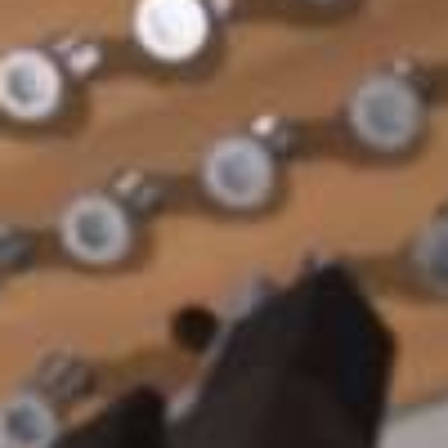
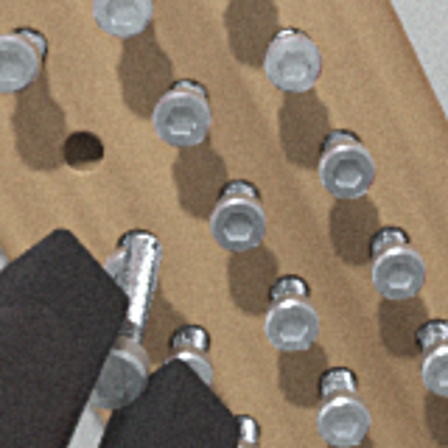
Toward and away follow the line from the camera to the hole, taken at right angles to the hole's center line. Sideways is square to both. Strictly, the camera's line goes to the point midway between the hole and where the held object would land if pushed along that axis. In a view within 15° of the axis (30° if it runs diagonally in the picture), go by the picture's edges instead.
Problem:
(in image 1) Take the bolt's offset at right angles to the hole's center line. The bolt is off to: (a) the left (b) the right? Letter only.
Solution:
b
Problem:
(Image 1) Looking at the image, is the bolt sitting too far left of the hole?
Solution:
No
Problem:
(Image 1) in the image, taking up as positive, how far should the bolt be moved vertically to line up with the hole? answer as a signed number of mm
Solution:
-7 mm
